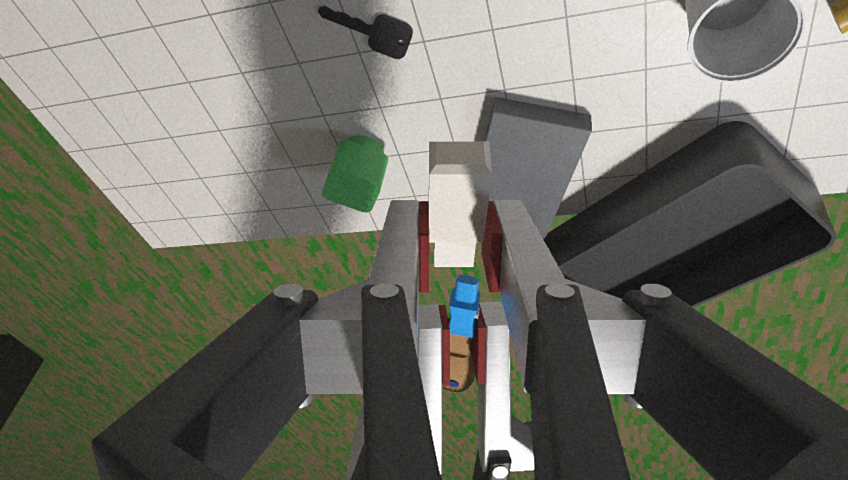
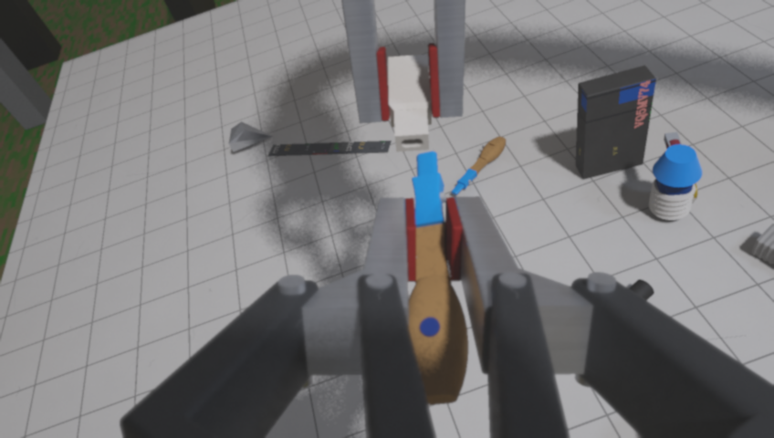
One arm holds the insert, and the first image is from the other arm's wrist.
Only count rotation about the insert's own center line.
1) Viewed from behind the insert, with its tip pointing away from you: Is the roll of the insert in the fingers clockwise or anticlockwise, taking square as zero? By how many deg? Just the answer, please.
Anticlockwise, 15°
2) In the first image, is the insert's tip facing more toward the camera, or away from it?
Toward
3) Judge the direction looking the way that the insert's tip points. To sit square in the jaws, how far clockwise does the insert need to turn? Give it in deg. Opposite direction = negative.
15
